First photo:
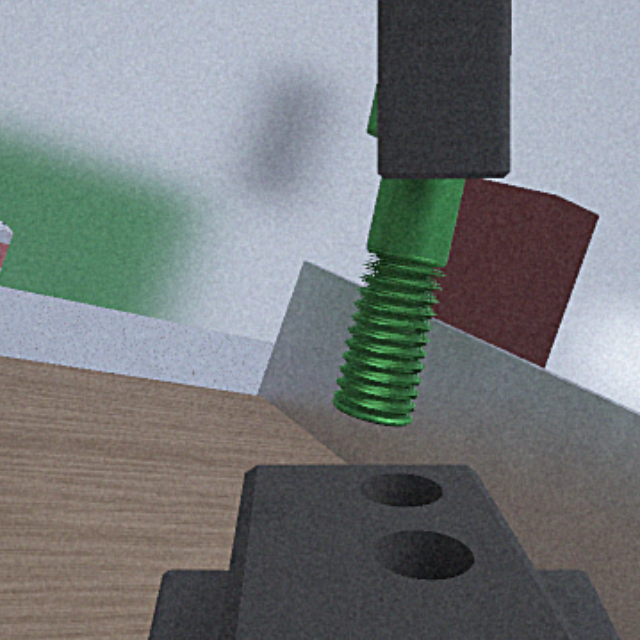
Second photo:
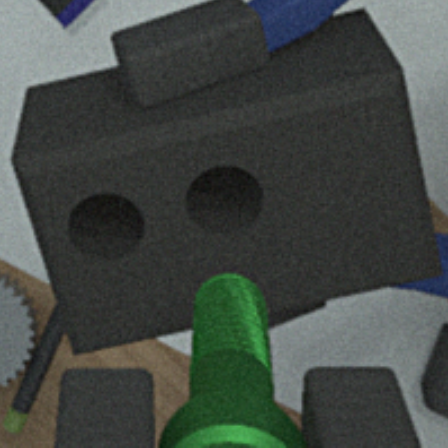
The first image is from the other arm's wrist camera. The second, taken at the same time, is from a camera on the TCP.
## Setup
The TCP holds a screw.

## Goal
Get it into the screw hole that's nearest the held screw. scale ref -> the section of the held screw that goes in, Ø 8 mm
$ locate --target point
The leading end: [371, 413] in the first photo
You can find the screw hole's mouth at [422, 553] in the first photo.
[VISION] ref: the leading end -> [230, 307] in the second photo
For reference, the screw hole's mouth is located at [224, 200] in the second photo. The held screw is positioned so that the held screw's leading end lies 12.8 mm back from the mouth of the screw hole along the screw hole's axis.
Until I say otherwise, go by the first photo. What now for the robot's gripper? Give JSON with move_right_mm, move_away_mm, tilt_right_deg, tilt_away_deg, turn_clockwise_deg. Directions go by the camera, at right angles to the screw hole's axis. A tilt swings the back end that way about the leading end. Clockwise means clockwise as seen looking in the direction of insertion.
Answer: {"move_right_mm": 4.8, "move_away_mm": -1.1, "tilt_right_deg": -12, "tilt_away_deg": -4, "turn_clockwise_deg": 0}
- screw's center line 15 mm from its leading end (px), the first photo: [405, 259]
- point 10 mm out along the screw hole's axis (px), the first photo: [422, 448]
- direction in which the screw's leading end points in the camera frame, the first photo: [-0.21, 0.98, 0.01]
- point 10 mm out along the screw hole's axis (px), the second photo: [233, 252]
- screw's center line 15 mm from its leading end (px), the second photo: [231, 385]
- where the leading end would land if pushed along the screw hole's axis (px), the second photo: [219, 236]
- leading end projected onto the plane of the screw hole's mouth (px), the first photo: [371, 544]
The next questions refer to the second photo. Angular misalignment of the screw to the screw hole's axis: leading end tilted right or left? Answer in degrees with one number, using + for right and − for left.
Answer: 4
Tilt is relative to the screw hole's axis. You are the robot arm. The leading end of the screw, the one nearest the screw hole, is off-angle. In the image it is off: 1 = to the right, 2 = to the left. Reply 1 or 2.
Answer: 1
